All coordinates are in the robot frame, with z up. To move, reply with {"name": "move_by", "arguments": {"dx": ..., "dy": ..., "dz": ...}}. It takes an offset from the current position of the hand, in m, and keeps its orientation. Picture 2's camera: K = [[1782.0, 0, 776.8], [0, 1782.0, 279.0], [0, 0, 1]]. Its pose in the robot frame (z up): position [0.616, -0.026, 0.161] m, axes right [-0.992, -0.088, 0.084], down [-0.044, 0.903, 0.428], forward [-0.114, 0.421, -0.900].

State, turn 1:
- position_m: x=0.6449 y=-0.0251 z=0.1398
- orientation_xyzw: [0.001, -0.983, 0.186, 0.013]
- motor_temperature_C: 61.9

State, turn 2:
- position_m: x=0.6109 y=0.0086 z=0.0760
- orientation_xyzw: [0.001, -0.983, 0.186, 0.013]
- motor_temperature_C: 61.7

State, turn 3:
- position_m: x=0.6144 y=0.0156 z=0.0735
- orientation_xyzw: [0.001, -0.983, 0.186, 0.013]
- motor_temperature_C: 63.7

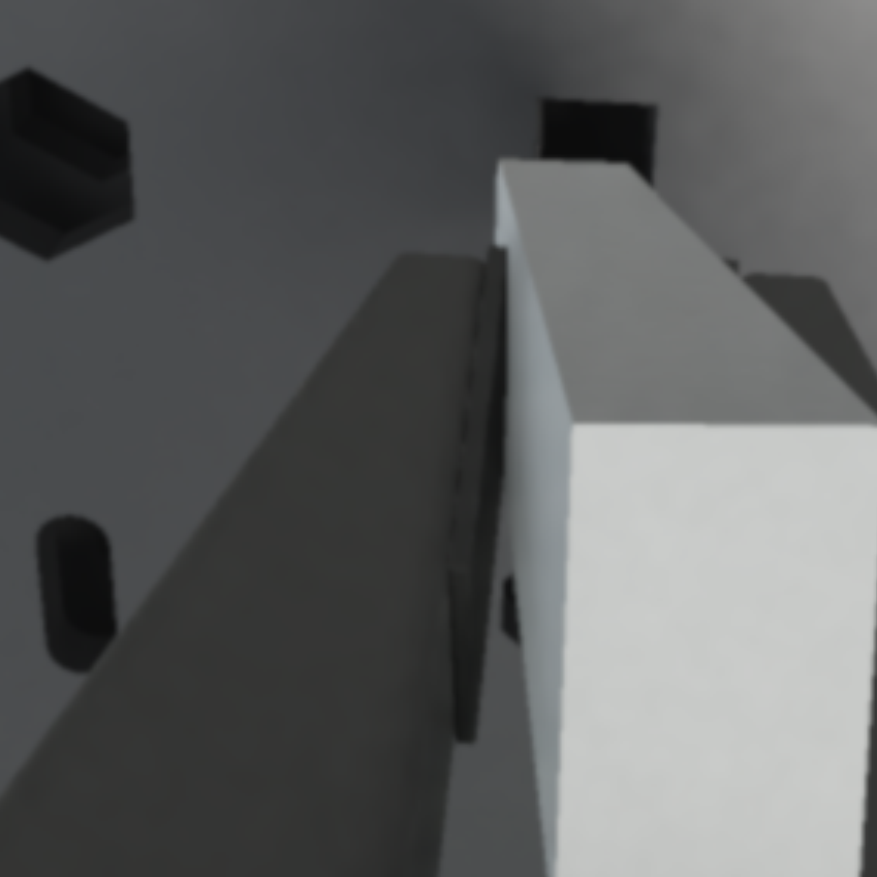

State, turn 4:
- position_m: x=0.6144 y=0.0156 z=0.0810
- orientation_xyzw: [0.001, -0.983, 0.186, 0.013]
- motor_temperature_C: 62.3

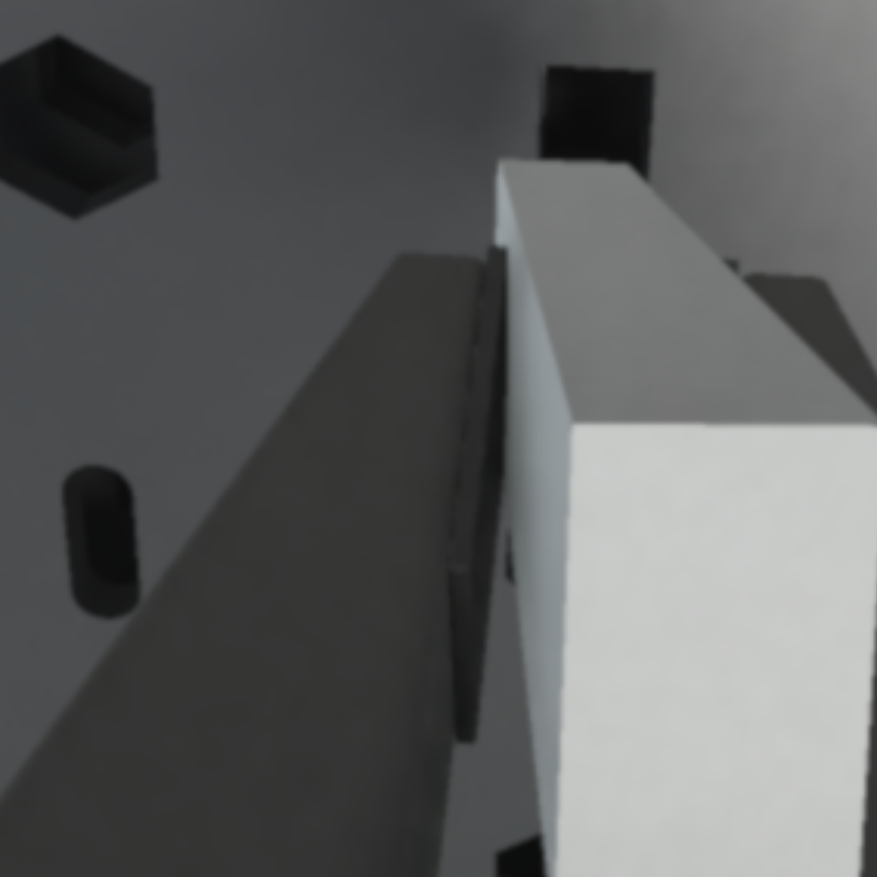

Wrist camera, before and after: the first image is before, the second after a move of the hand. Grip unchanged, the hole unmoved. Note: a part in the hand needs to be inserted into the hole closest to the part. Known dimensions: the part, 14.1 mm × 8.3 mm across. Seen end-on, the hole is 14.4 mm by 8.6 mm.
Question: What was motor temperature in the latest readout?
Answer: 62.3 C

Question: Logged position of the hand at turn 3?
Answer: x=0.6144 y=0.0156 z=0.0735

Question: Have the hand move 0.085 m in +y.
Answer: {"name": "move_by", "arguments": {"dx": 0.0000, "dy": 0.0850, "dz": 0.0000}}
